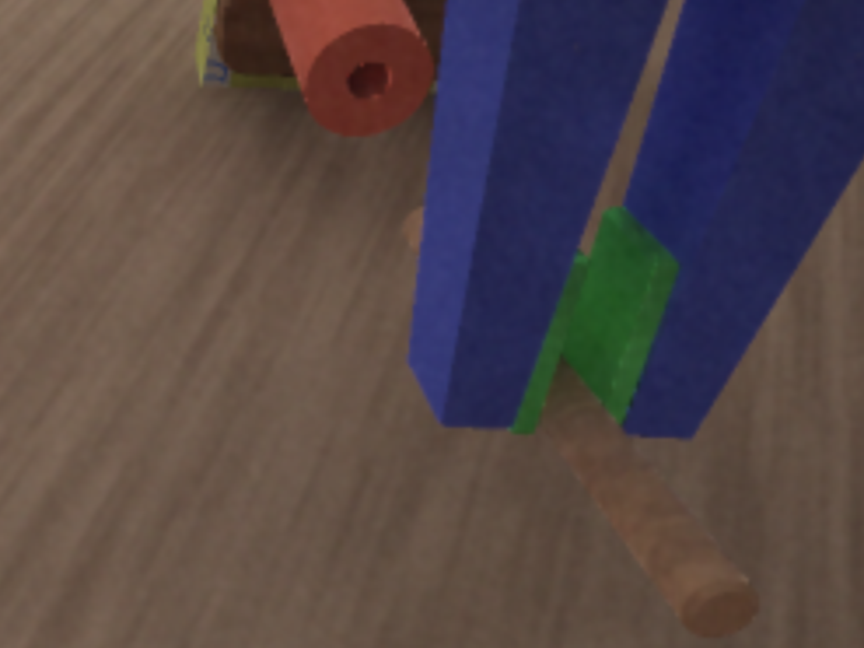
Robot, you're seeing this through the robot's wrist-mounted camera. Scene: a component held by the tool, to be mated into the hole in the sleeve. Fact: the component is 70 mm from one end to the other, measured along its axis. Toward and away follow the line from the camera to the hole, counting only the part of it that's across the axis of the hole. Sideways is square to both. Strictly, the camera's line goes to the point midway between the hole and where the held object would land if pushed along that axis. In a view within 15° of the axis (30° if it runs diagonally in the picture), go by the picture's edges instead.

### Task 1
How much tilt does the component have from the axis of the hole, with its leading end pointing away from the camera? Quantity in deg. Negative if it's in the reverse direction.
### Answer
10
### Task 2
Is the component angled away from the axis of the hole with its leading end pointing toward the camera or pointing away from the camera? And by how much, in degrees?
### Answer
10° away
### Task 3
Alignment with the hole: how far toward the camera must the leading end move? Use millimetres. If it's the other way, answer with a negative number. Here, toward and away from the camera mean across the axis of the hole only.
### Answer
2.9
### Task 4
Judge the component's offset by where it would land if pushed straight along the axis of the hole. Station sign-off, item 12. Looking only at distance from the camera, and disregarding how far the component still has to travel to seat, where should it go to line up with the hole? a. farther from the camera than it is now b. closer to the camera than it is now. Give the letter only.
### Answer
b
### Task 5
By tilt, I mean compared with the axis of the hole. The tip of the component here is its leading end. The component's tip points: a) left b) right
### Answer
a
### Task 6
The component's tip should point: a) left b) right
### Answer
b
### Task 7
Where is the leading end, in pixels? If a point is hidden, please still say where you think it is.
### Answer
[424, 224]
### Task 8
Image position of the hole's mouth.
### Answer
[368, 81]
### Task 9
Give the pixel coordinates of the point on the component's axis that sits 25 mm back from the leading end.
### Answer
[497, 320]
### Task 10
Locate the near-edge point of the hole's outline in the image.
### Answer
[361, 65]
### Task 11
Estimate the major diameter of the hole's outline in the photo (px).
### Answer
44
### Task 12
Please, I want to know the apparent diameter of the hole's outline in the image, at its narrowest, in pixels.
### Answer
34
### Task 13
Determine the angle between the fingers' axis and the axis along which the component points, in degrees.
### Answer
87
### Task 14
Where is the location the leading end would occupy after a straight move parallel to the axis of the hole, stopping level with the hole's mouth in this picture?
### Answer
[371, 102]
